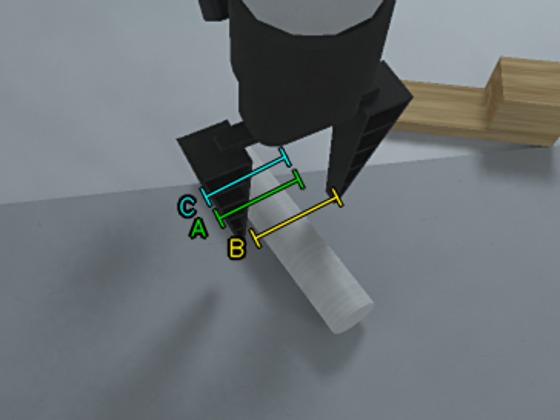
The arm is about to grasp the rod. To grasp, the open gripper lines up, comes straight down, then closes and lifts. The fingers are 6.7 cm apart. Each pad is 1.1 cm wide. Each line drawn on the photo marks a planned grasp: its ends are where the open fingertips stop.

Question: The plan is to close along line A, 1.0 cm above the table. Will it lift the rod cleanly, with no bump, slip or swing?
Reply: Yes
